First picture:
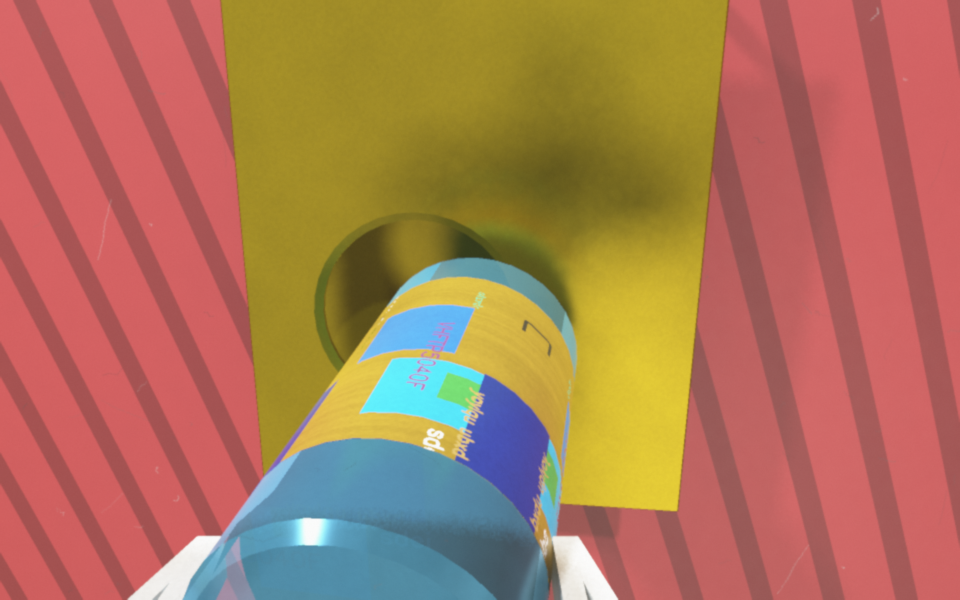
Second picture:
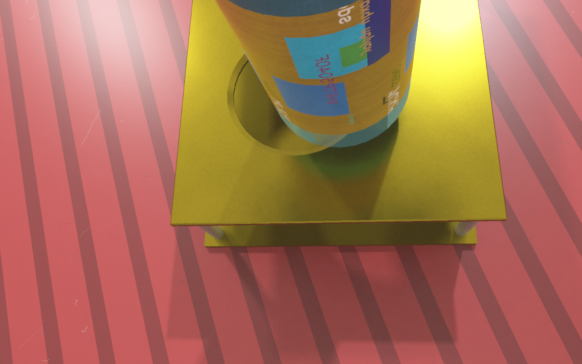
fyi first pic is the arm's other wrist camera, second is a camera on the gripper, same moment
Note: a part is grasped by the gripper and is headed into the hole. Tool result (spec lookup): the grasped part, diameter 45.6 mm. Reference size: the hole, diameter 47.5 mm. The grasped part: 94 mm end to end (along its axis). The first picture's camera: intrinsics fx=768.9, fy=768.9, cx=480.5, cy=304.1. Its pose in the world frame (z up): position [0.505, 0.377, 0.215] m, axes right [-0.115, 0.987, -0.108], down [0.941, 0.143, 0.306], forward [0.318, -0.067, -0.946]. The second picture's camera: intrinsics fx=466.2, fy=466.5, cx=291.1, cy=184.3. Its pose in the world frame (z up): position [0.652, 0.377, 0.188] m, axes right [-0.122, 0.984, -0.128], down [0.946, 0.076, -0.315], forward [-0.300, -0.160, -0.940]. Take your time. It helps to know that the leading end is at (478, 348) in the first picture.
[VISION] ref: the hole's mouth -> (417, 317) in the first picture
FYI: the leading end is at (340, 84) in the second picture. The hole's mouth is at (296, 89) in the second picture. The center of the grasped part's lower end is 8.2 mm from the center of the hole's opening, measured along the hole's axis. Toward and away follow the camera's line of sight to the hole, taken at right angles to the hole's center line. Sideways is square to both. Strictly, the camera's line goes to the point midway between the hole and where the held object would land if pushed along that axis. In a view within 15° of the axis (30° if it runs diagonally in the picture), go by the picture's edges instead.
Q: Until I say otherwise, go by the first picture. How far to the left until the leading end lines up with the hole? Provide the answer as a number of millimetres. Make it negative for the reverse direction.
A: 16.2

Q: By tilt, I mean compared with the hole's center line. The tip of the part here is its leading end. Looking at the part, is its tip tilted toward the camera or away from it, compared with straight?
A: toward

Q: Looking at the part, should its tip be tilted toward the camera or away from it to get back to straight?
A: away

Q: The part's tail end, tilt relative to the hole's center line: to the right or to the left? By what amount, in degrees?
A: left, 1°

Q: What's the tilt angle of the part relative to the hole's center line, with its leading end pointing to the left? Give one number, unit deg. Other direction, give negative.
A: -1
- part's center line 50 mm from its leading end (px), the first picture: (429, 473)
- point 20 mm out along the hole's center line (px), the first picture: (400, 346)
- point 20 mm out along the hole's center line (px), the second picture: (289, 57)
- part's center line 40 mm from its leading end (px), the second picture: (326, 16)
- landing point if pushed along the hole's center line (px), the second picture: (341, 96)
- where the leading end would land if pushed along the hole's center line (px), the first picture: (482, 335)
